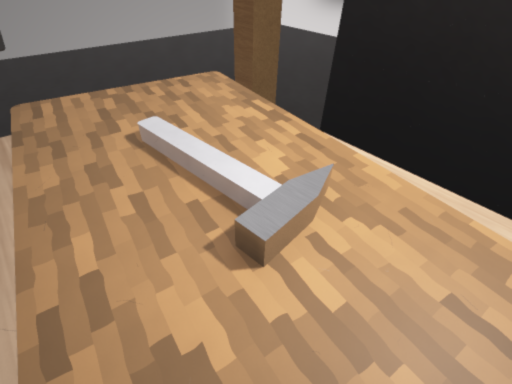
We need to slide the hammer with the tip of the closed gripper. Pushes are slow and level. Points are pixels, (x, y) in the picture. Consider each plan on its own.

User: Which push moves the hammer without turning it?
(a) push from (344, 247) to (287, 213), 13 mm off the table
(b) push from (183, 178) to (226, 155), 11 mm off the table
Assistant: (a)

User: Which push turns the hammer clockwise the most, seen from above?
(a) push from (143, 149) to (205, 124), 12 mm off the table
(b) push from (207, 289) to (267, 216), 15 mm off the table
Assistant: (a)

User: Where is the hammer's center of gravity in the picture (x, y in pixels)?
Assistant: (276, 205)
